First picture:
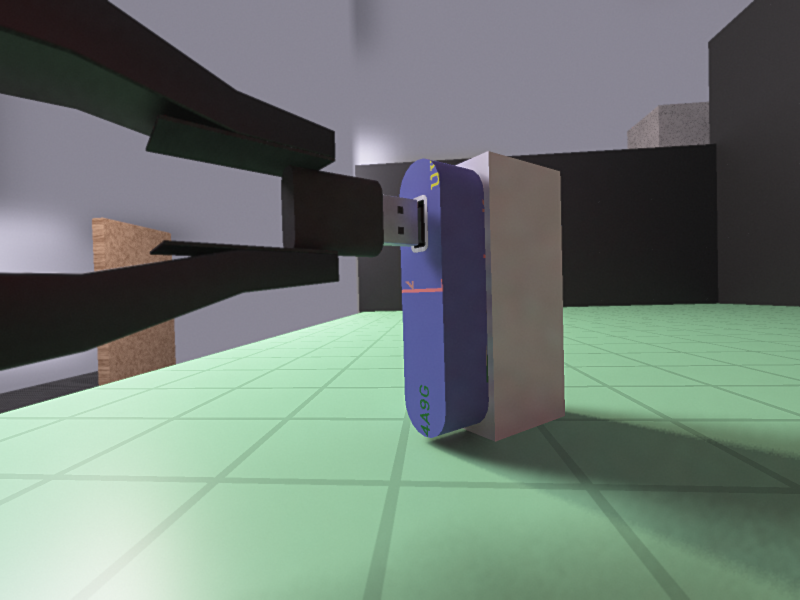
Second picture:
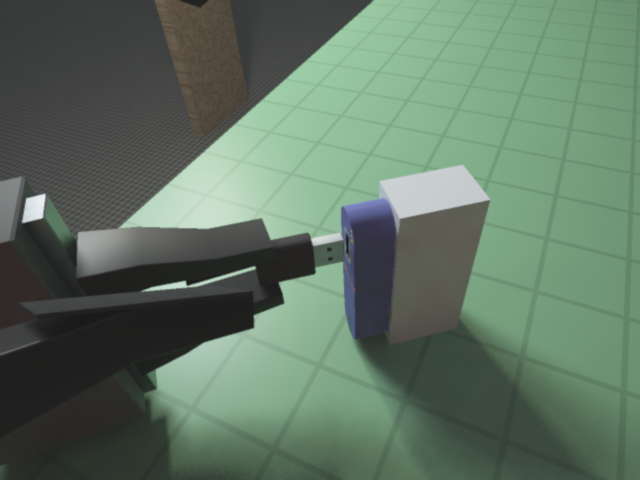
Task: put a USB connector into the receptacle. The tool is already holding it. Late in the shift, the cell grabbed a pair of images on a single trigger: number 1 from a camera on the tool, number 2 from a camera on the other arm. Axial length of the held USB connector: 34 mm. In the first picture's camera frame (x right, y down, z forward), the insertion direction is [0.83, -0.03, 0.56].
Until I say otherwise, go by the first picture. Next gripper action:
It's lined up and straight, so slide it straight in.

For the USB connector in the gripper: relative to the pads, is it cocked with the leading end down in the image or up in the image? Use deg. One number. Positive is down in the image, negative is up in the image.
0

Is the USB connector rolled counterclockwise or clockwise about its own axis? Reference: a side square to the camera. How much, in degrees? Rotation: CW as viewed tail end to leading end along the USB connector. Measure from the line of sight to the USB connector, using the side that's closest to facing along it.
Counterclockwise, 13 deg
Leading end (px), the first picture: (413, 223)
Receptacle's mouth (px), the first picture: (419, 224)
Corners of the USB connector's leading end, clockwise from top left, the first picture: (407, 203), (417, 199), (418, 244), (409, 246)
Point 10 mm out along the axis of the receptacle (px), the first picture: (388, 221)
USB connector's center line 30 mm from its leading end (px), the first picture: (305, 212)
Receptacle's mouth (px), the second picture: (347, 246)
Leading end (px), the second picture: (342, 247)
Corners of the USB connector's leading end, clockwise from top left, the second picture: (340, 232), (343, 240), (344, 261), (341, 253)
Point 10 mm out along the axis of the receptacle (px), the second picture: (322, 251)
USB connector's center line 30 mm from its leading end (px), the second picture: (266, 263)
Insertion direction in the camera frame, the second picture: [0.97, -0.21, 0.13]
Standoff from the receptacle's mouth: 2.0 mm
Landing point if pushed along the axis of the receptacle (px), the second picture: (347, 246)
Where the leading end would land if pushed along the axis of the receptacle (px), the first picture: (419, 224)

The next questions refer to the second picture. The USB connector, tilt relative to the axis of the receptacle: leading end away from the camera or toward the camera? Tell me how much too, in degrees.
0 deg
